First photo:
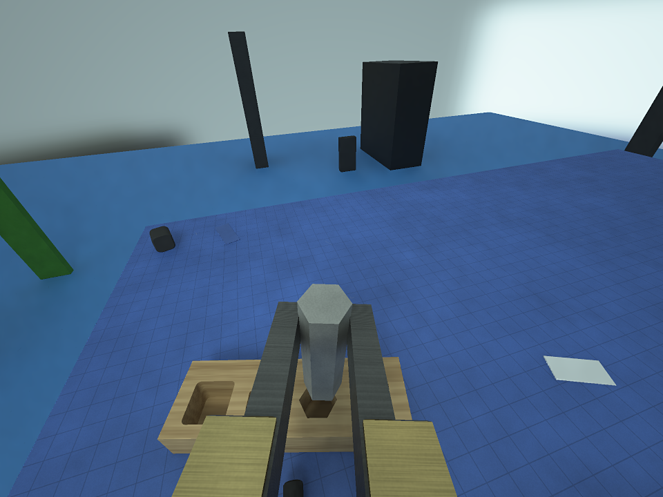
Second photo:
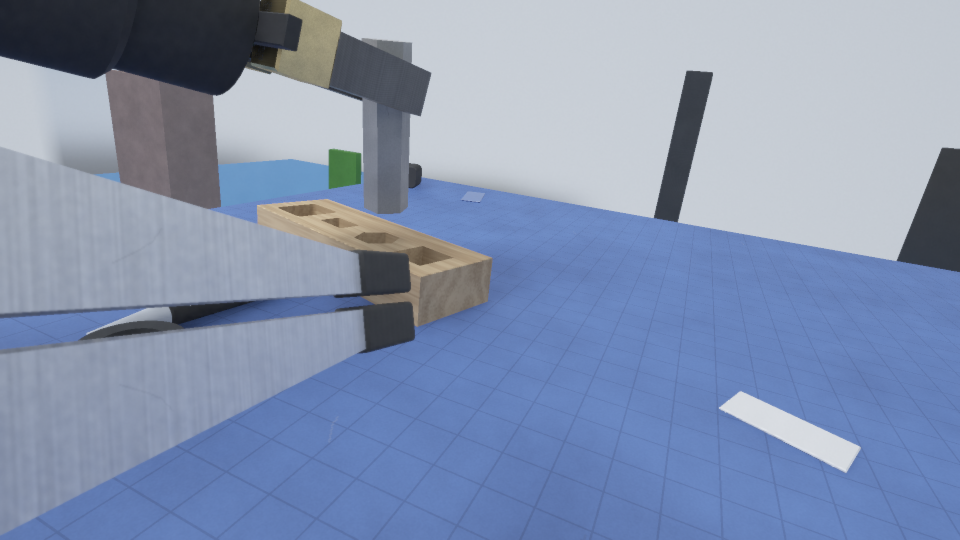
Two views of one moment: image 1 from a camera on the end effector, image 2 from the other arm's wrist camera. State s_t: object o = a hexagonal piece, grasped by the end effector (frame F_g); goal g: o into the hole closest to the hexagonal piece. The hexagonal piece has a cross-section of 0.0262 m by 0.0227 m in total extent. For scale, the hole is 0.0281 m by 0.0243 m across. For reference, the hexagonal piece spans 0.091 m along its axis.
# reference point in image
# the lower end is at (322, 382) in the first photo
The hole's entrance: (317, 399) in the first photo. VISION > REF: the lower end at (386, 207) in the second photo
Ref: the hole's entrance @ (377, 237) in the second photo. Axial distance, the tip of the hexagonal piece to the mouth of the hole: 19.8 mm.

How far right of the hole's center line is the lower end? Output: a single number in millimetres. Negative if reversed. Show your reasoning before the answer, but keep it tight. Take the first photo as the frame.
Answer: Lower end at (322, 382), hole at (317, 399)
Gap along the axis ≈ 19.8 mm
Pushed straight in, it lands at (324, 396)
Its miss has a component of 6.7 px right
Scale that way ≈ 1.37 px/mm
Offset = 6.7 / 1.37 = 4.9 mm
Answer: +4.9

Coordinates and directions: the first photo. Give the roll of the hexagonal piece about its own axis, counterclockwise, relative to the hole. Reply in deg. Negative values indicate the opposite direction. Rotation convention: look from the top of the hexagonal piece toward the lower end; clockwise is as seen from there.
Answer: -1

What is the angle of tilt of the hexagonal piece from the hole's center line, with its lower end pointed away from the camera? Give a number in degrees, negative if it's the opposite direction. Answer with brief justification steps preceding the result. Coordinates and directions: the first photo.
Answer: If it were straight, the hexagonal piece would be seen about 27° from end-on
It's seen about 22° from end-on
Its top leans 27 - 22 = 5° toward the camera, so its lower end points away from the camera
Answer: +5

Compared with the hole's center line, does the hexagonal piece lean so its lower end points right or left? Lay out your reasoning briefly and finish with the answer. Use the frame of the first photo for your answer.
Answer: Lower end at (322, 382)
50 mm back along its center line: (323, 346)
If it were straight, that would be at (318, 339)
The difference has a component of 4.5 px right
At about 1.73 px/mm, that's 4.5 / 1.73 = 2.6 mm
Its top leans asin(2.6 / 50) = 3° that way, so its lower end points left
Answer: Left
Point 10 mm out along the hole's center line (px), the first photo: (317, 393)
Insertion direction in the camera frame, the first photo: [0.04, 0.81, 0.59]
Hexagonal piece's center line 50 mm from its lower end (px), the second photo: (386, 121)
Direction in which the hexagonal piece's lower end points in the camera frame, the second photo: [-0.09, 0.90, 0.43]
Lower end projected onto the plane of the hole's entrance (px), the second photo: (384, 239)

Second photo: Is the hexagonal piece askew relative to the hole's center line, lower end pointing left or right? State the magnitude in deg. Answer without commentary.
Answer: Right, 2°

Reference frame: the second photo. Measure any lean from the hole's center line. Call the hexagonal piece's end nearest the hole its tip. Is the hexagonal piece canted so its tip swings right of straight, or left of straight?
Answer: Right

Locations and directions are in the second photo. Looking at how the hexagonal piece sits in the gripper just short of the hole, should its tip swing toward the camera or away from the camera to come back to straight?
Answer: Its tip should swing 6° toward the camera.

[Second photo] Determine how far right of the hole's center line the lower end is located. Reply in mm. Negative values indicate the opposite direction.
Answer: +4.7
